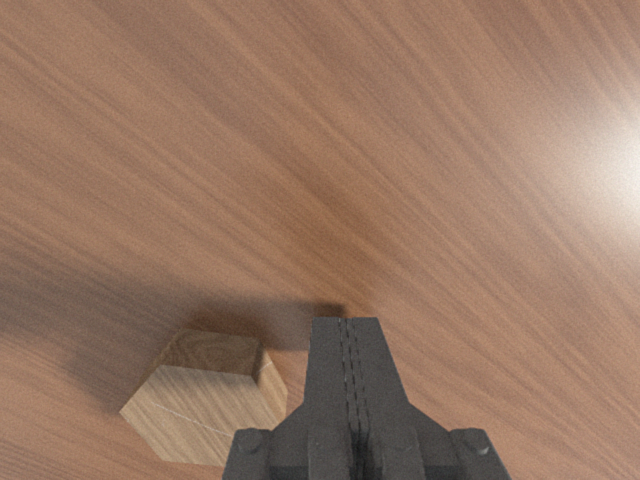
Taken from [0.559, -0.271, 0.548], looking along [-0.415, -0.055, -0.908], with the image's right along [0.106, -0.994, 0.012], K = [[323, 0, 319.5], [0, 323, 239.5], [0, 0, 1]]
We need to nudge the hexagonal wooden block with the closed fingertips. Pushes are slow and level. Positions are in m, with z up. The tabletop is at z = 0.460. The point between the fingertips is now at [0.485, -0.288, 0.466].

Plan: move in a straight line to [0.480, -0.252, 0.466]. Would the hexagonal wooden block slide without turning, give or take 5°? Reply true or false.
false

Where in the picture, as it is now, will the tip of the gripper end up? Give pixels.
[234, 345]

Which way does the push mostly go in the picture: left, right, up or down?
left
